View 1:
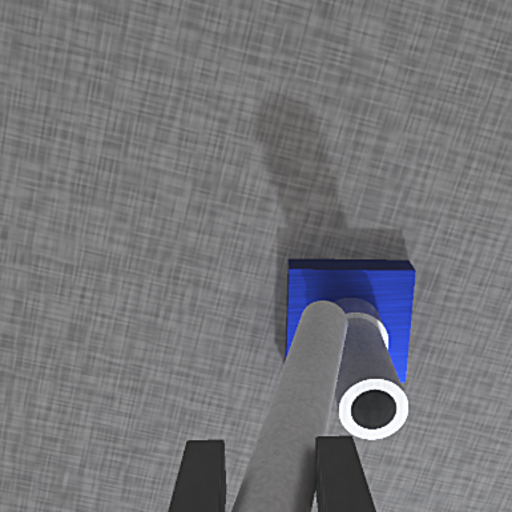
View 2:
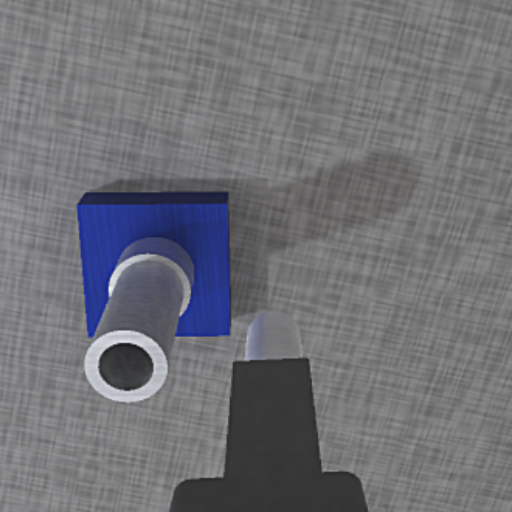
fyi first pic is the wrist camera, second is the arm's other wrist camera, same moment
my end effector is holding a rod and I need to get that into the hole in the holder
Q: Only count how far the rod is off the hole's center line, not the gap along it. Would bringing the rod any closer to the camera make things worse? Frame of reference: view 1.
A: Yes
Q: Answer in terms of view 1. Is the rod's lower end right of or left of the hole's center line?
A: Left
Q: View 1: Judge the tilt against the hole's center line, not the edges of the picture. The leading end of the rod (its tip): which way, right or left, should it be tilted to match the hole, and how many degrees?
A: Left, 13°
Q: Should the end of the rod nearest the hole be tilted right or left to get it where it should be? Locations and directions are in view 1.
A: left
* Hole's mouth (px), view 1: [373, 409]
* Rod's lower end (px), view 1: [324, 322]
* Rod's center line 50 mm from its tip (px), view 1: [288, 451]
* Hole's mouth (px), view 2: [125, 366]
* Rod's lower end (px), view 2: [273, 337]
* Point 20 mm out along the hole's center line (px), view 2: [109, 418]
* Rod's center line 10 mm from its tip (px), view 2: [273, 352]
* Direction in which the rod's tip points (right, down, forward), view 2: [-0.01, -0.06, 1.00]
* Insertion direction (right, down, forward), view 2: [-0.02, -0.28, 0.96]
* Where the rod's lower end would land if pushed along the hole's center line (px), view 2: [272, 300]
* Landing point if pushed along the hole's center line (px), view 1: [318, 295]
